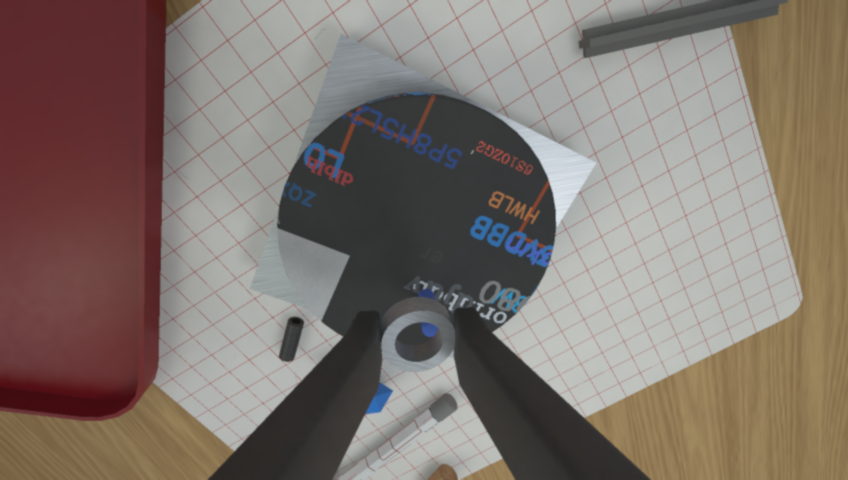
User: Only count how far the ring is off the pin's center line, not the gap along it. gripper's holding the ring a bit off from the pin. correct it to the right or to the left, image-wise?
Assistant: to the right
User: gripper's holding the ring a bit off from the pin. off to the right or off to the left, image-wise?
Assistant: to the left
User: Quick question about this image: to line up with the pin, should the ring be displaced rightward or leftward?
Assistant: It should be displaced rightward.
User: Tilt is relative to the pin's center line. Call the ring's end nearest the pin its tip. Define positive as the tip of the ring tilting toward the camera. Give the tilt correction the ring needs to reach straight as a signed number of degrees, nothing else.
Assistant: -3
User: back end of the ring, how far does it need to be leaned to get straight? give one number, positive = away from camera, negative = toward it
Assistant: -3°
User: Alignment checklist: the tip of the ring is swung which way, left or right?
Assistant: left
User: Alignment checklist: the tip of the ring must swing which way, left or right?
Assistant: right
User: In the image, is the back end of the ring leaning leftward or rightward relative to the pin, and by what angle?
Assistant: Rightward, 5°
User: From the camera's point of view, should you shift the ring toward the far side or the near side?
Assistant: The far side
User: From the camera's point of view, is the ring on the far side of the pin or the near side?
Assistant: The near side
